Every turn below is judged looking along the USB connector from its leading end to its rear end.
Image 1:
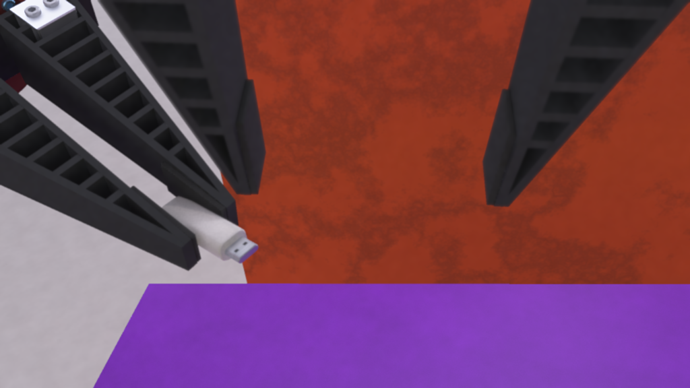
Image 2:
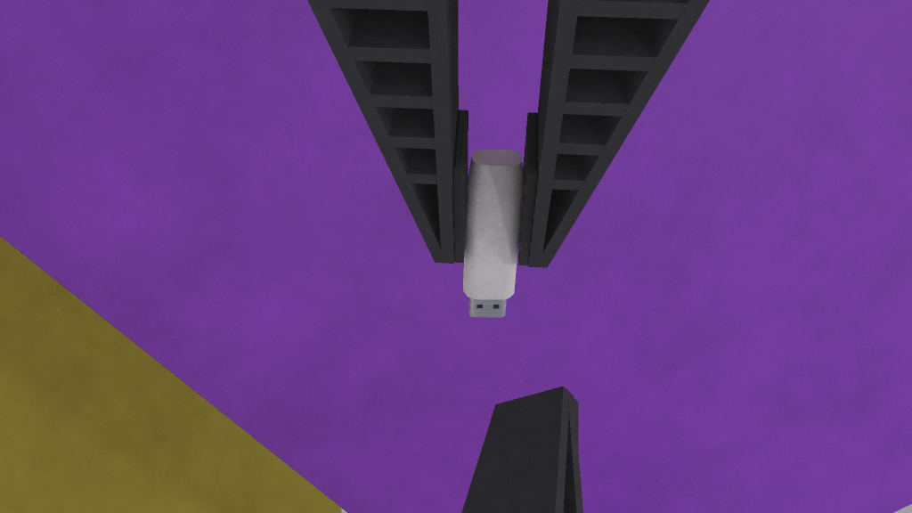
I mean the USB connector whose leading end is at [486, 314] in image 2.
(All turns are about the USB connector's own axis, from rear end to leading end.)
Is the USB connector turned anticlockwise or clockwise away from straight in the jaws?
Clockwise
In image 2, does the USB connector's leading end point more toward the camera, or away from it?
Away
